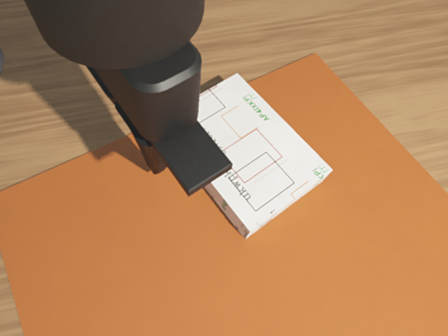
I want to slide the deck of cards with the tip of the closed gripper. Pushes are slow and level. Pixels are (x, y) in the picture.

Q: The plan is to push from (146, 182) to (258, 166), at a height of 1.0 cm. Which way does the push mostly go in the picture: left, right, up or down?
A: right

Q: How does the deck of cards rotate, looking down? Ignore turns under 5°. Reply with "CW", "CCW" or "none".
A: CCW
